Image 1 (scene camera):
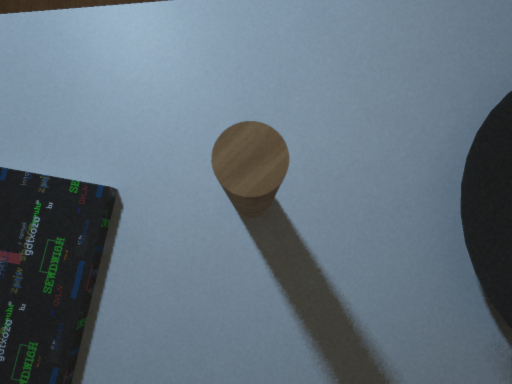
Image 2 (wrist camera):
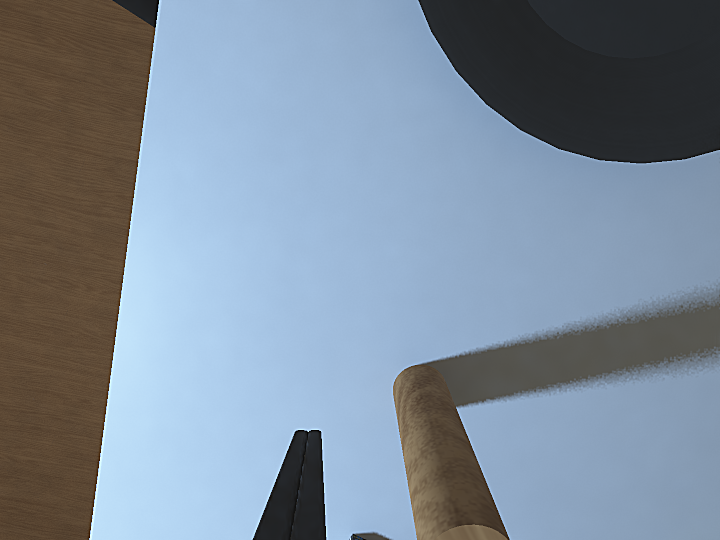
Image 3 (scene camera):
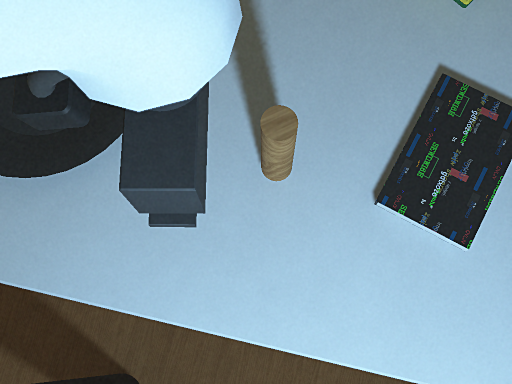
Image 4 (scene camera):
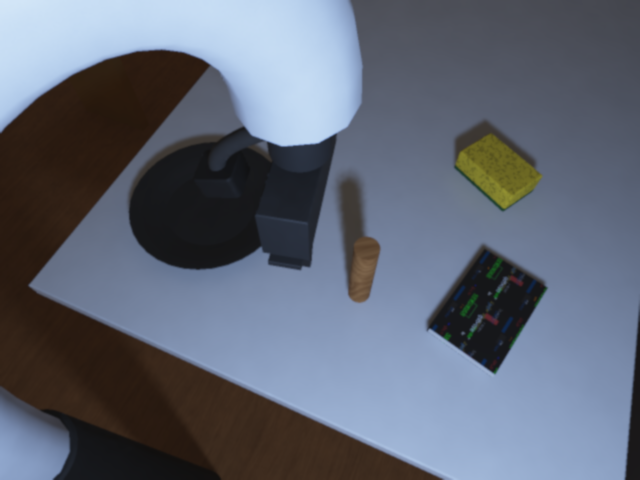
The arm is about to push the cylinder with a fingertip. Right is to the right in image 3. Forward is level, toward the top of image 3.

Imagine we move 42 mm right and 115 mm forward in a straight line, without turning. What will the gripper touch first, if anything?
Nothing
